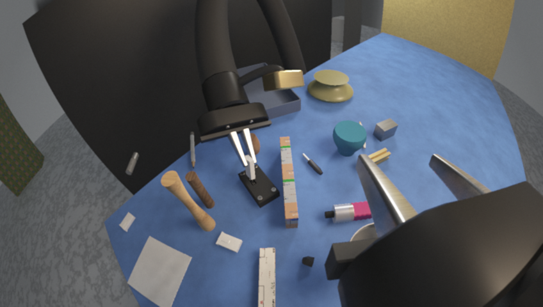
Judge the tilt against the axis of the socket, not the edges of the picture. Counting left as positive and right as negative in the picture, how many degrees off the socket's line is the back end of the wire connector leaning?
-9°
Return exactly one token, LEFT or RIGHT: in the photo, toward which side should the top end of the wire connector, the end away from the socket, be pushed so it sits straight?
LEFT
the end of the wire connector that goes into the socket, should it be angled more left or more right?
right
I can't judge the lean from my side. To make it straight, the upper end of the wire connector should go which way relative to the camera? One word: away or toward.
toward
